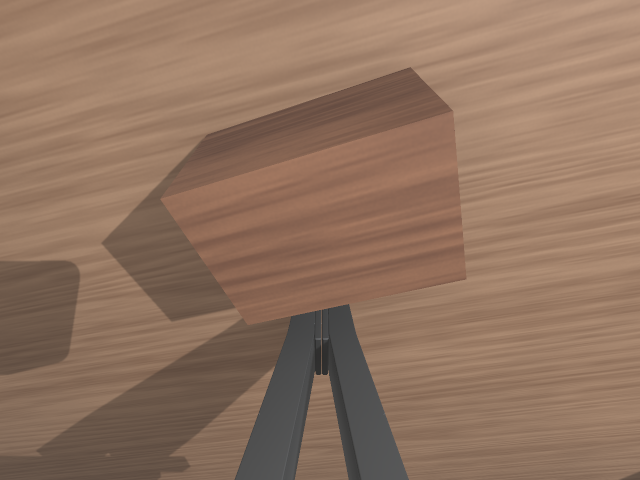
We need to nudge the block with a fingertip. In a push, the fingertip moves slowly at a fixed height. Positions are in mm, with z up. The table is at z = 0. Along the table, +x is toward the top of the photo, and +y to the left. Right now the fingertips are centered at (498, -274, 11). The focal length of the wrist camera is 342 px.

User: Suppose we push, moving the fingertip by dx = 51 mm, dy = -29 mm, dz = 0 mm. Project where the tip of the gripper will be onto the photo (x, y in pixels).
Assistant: (415, 210)

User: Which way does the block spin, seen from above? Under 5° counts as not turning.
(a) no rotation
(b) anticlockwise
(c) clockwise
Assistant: b

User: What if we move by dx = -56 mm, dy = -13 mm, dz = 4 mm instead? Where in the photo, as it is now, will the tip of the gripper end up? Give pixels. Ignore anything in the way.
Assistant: (346, 397)
